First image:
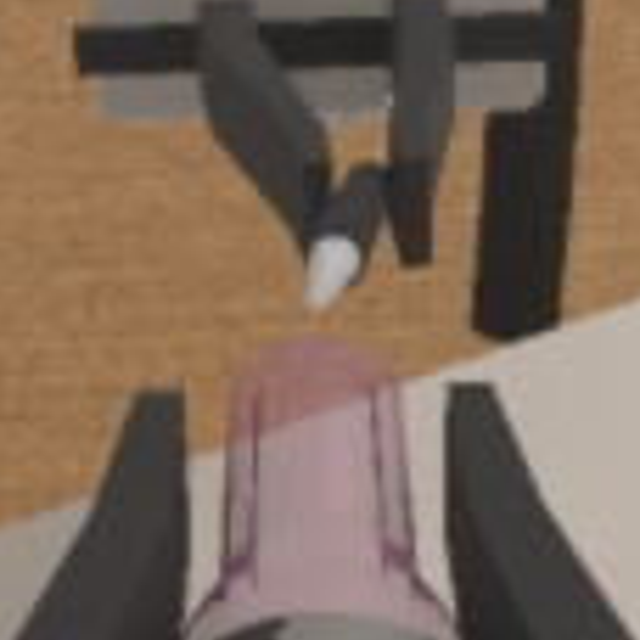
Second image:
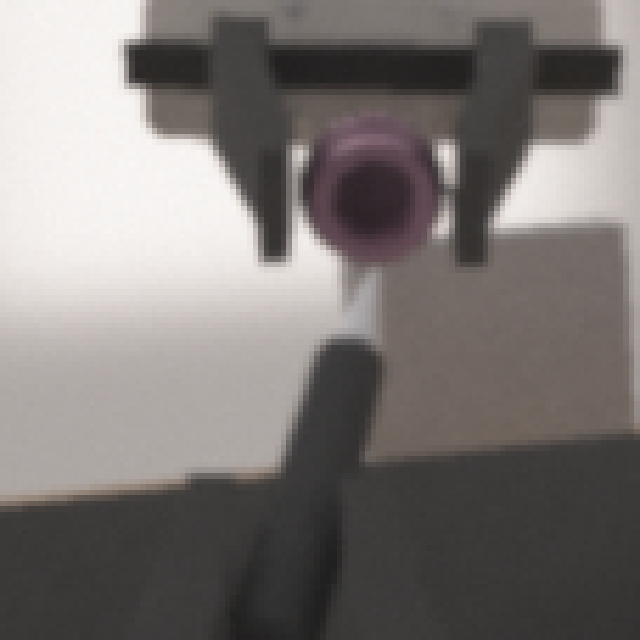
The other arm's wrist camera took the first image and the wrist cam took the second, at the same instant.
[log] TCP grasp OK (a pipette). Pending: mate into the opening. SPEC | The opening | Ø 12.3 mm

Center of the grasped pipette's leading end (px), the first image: (313, 307)
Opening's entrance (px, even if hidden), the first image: (315, 405)
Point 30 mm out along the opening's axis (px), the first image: (311, 239)
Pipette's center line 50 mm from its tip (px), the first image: (354, 218)
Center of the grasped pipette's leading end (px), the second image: (374, 273)
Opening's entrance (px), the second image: (374, 202)
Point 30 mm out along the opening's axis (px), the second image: (376, 215)
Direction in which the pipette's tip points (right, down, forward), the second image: [0.16, -0.44, 0.89]
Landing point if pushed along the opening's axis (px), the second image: (373, 254)
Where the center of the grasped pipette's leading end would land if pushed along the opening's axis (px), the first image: (316, 463)
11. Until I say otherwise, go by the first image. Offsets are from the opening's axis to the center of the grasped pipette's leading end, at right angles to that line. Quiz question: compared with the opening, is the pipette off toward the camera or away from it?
Away from it
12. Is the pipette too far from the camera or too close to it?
Too far from the camera, by 7.6 mm.
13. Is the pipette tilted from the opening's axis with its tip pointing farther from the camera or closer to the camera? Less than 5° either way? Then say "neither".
Closer
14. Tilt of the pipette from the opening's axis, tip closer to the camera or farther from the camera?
Closer
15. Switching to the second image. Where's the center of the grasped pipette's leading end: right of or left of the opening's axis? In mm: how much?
Left, 0.1 mm
